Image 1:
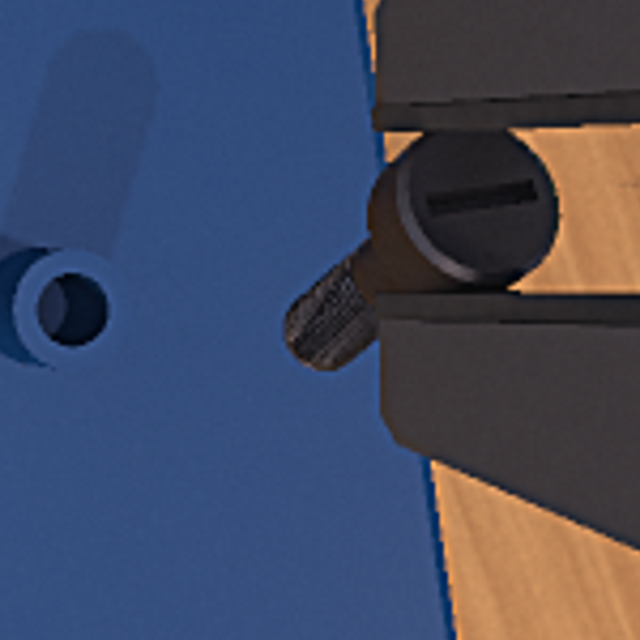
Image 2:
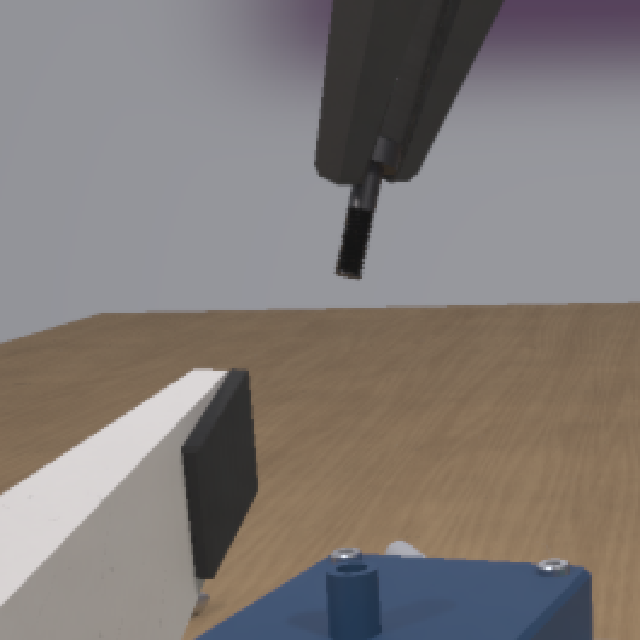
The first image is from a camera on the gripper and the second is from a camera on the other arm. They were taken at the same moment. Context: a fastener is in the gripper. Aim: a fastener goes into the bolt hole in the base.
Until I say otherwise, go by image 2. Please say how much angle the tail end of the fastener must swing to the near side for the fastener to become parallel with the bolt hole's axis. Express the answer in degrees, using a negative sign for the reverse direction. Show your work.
If it were straight, the fastener would be seen about 85° from end-on
It's seen about 99° from end-on
Its tail end leans 99 - 85 = 14° to the far side, so its tip points to the near side
So: 14

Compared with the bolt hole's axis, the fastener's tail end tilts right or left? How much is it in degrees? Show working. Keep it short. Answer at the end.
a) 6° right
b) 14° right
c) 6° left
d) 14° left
Tip at (347, 276)
10 mm back along its center line: (362, 206)
If it were straight, that would be at (344, 203)
The difference has a component of 17.9 px right
At about 7.37 px/mm, that's 17.9 / 7.37 = 2.4 mm
Its tail end leans asin(2.4 / 10) = 14° that way, so its tip points left
So: b

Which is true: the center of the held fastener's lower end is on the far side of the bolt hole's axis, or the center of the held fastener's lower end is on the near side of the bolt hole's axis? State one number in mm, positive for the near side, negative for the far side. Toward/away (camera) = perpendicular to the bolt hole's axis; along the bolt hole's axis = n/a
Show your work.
Image 2: tip at (347, 276), bolt hole at (351, 568)
Image 1: tip at (319, 334), bolt hole at (72, 310)
Let g be the gap along the axis, d the offset away from image 2's camera, and s the offset to the right in image 2
s ≈ 1.5 mm
In image 2 it looks 39.7 mm out along the axis: 0.96 g + 0.28 d = 39.7
In image 1 it looks 0.0 mm across the axis (down is positive): -0.76 d - 0.65 s = 0.0
Solving: g = 41.7 mm, d = -1.3 mm
So: 1.3

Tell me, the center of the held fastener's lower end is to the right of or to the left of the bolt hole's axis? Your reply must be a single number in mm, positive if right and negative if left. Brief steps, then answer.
Tip at (347, 276), bolt hole at (351, 568)
Gap along the axis ≈ 41.7 mm
Pushed straight in, it lands at (362, 569)
Its miss has a component of 11.0 px right
Scale that way ≈ 7.15 px/mm
Offset = 11.0 / 7.15 = 1.5 mm
So: 1.5
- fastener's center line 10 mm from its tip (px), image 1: (397, 268)
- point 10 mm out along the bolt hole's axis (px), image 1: (114, 314)
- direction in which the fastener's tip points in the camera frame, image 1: [-0.22, 0.32, 0.92]
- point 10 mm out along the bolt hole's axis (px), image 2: (348, 499)
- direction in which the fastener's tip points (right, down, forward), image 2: [-0.17, 0.98, -0.14]
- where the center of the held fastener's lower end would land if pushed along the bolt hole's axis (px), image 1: (104, 313)

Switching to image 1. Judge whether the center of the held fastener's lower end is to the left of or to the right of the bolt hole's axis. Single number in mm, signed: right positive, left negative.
2.0

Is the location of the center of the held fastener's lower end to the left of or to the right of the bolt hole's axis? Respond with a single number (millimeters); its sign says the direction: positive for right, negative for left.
2.0
